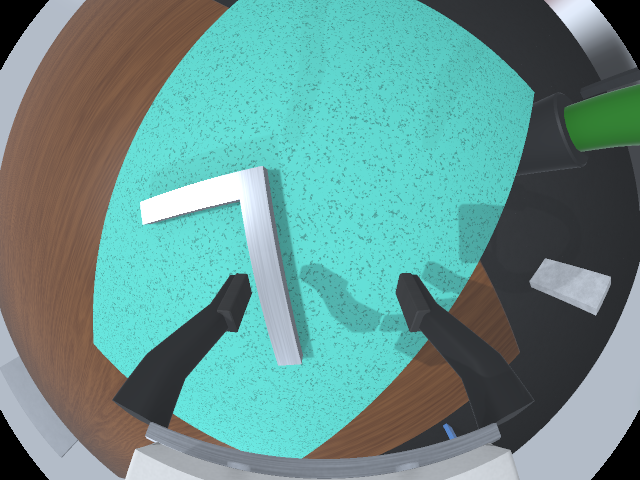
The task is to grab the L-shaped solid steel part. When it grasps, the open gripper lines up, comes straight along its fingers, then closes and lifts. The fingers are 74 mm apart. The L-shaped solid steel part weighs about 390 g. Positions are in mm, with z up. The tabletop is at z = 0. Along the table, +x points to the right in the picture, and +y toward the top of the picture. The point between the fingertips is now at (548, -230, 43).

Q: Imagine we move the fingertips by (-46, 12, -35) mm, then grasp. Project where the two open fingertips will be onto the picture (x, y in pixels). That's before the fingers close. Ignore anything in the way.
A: (203, 248) and (308, 248)

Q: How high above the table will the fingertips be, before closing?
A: 8 mm

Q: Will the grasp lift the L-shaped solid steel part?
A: Yes
